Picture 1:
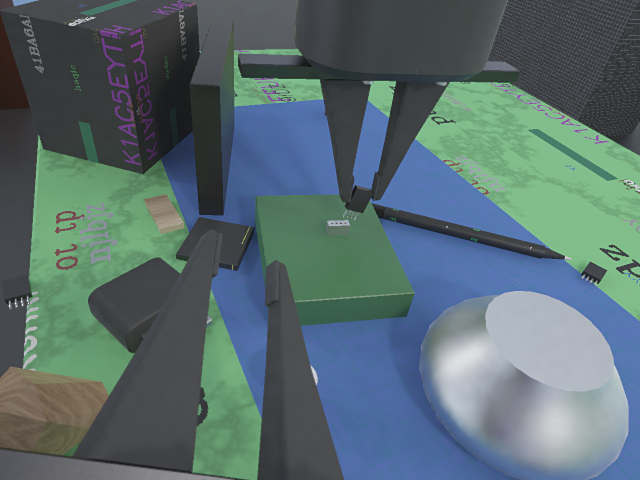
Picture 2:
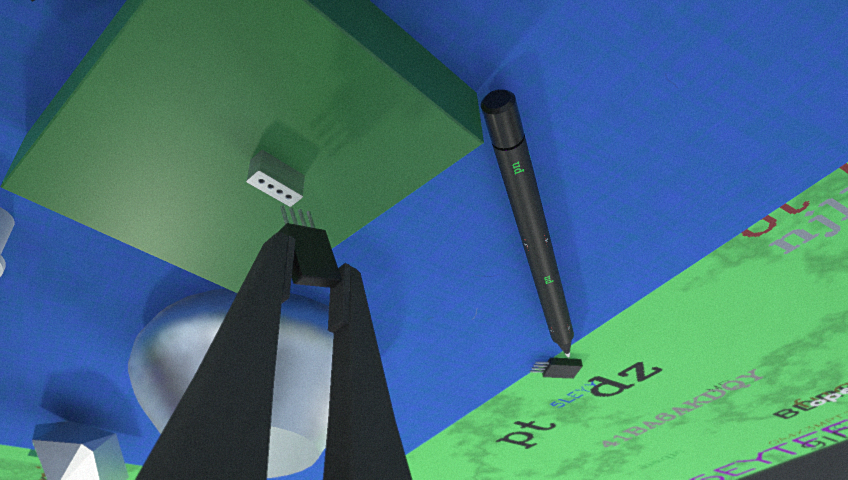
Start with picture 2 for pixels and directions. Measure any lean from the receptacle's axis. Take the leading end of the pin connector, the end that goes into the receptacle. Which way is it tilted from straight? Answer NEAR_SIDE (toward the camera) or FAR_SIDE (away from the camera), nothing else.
NEAR_SIDE
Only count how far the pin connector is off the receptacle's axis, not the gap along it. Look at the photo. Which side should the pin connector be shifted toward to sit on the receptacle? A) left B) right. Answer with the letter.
A
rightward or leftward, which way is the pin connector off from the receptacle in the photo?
rightward
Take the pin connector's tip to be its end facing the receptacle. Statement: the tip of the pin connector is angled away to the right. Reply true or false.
false
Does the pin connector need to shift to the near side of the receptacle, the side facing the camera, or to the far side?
near
